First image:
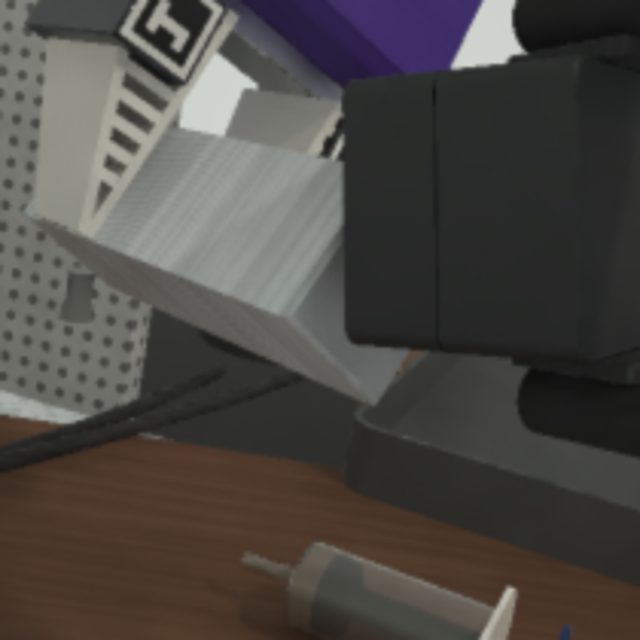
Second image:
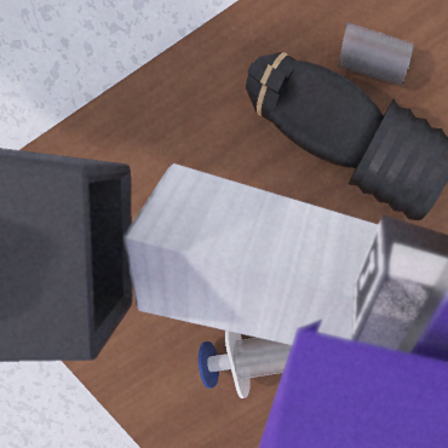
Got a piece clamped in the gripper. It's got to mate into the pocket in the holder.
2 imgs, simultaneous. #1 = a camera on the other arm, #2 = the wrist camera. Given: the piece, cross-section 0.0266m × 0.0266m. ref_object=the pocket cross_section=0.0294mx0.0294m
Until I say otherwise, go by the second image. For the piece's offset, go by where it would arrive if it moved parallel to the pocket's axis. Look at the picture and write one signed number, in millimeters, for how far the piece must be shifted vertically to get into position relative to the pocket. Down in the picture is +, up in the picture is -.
+4 mm

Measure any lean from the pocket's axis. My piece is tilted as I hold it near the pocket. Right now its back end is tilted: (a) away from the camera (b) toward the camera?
b

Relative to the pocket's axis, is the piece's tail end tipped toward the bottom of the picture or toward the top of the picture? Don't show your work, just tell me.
Down

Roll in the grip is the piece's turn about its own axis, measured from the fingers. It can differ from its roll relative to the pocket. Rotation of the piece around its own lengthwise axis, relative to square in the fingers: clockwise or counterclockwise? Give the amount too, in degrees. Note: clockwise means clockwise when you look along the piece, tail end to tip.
10.9° counterclockwise

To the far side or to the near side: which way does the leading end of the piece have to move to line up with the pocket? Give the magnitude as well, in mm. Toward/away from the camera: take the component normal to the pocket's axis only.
12 mm to the near side

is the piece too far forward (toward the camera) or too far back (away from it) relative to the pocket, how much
too far back, 12 mm
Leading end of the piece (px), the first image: (381, 292)
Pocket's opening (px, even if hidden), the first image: (416, 211)
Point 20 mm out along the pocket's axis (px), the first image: (312, 212)
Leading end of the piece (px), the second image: (152, 237)
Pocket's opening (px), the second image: (114, 251)
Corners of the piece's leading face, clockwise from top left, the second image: (168, 168), (172, 237), (136, 304), (123, 236)
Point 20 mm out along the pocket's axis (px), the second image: (213, 257)
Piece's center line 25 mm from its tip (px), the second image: (253, 263)
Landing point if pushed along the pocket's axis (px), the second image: (127, 235)
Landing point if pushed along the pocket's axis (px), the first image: (411, 294)

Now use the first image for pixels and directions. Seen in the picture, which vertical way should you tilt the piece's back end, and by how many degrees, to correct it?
Down, 11.0°

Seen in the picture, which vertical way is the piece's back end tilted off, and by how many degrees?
Up, 11.0°
